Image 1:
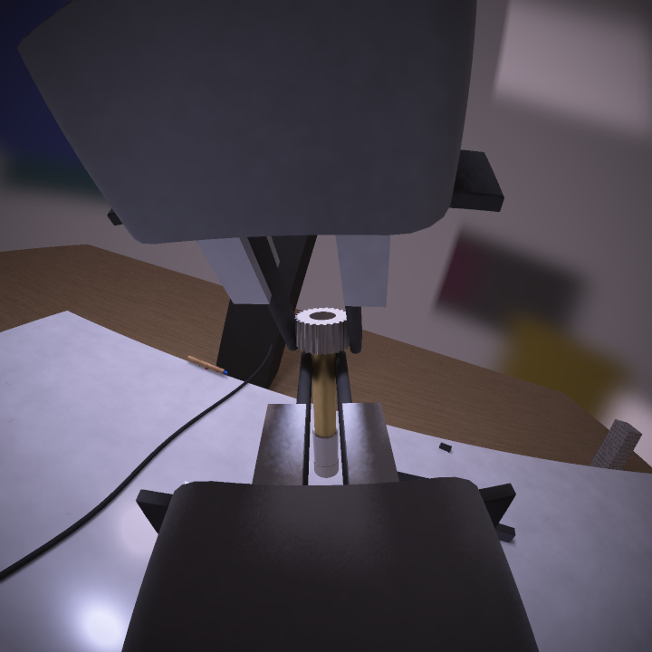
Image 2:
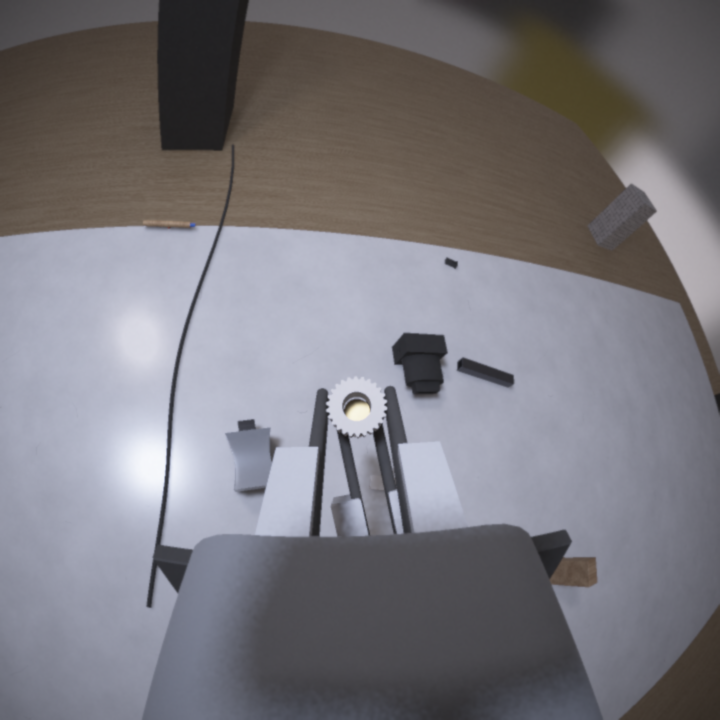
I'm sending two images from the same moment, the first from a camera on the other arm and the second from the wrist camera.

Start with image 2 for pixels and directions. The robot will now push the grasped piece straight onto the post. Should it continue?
Yes. It's lined up and straight, so push it straight on.
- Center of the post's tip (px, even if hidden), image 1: (323, 345)
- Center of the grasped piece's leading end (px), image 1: (323, 343)
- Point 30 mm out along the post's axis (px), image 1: (321, 290)
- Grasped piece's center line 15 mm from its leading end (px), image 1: (322, 316)
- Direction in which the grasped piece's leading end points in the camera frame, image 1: [0.02, 0.94, 0.33]
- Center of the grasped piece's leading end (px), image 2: (356, 410)
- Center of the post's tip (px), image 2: (356, 411)
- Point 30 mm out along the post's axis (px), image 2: (356, 401)
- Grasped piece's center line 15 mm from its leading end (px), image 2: (356, 406)
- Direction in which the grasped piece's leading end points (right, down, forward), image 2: [0.00, 0.28, 0.96]
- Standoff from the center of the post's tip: 1.2 mm
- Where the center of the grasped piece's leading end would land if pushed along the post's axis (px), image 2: (356, 410)
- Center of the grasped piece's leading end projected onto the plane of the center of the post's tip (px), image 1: (323, 345)
